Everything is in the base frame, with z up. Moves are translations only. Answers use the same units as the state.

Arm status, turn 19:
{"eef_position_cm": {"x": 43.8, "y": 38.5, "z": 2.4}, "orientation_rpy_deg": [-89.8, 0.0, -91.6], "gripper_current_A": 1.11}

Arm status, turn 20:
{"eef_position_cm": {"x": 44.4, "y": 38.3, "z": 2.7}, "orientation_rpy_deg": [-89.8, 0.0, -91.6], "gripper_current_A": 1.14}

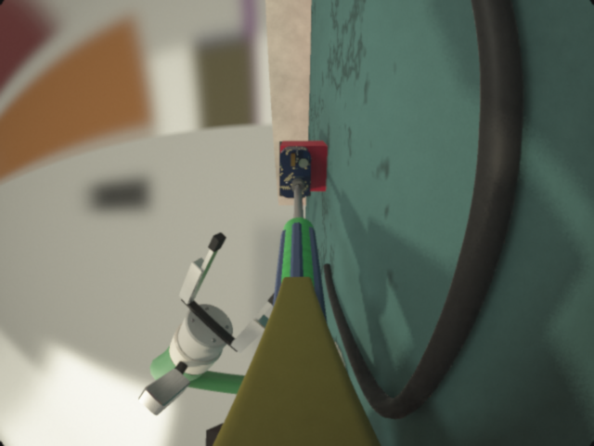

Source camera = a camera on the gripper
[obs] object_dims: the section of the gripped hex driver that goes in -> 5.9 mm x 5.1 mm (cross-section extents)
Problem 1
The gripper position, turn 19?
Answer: {"x": 43.8, "y": 38.5, "z": 2.4}

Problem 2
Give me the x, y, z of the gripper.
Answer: {"x": 44.4, "y": 38.3, "z": 2.7}
